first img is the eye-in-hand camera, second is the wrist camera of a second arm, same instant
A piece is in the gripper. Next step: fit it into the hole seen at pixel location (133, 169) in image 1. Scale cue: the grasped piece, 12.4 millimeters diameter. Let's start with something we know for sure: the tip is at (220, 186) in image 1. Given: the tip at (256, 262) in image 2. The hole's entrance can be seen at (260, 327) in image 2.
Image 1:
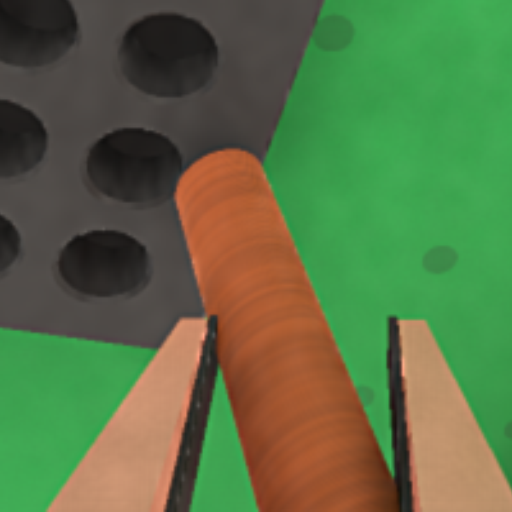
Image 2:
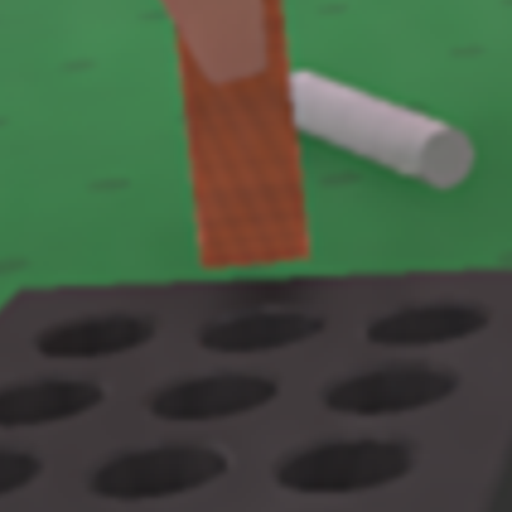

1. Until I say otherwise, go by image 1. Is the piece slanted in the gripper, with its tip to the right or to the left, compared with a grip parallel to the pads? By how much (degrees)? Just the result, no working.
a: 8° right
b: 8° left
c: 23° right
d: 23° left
d
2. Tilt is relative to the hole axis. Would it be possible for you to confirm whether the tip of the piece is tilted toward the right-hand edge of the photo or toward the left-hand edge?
It is tilted toward the left-hand edge.
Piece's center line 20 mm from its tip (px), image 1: (261, 304)
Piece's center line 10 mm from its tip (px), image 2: (246, 176)
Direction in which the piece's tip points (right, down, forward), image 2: [0.10, 0.99, 0.08]
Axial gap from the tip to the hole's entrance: 4 mm
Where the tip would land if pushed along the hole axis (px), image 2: (260, 291)
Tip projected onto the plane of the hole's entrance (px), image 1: (221, 168)
